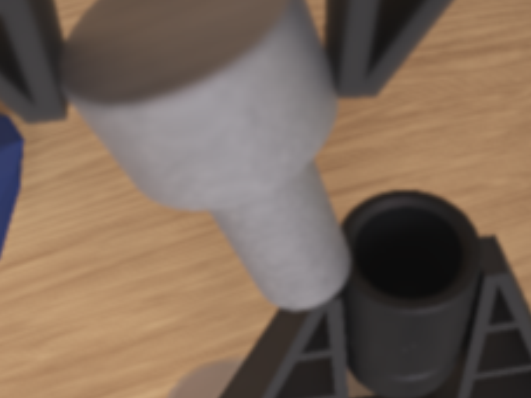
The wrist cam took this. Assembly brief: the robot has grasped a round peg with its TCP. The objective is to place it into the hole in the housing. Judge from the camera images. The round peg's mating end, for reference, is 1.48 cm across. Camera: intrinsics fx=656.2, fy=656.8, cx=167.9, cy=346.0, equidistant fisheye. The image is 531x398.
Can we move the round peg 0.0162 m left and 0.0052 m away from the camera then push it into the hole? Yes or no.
No. That move goes the wrong way. Swing the round peg's back end 9° right, pivoting on its tip. Move the round peg 0.0162 m right and 0.0052 m away from the camera. Then slide it straight in.
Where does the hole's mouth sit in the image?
(408, 245)
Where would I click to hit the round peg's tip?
(305, 272)
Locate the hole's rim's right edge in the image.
(463, 245)
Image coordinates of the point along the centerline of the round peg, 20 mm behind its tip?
(265, 193)
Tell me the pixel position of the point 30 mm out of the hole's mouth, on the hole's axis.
(415, 101)
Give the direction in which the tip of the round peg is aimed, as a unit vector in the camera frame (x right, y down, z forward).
[0.42, 0.41, 0.81]
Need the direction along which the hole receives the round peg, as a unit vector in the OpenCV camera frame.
[0.26, 0.45, 0.85]
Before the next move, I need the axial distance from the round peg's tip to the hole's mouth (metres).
0.0010
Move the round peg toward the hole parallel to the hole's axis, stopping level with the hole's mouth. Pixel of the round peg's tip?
(305, 276)
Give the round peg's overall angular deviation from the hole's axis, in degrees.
9
